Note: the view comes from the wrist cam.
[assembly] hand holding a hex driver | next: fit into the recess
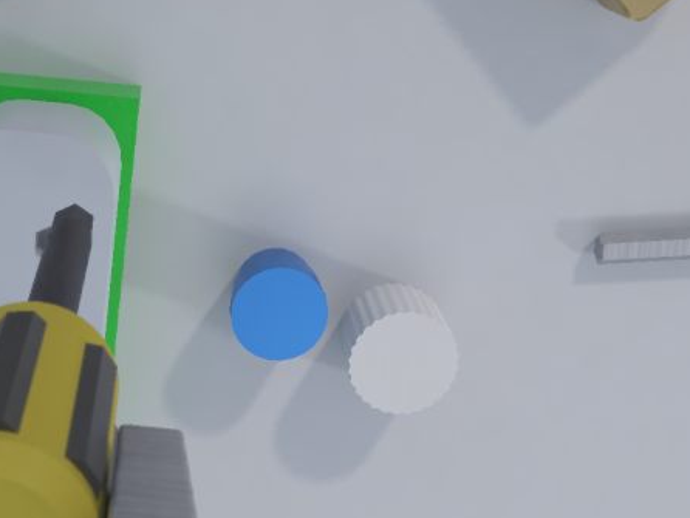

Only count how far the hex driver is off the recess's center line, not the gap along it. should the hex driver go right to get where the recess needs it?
no
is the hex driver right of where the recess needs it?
yes
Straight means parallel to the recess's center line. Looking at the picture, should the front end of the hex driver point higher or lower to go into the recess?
lower
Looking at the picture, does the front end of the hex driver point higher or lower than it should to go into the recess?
higher
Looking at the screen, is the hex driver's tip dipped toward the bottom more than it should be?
No
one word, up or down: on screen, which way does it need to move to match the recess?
down
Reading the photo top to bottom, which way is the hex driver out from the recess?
Toward the top
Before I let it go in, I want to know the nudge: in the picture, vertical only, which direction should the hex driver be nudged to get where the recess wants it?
Down
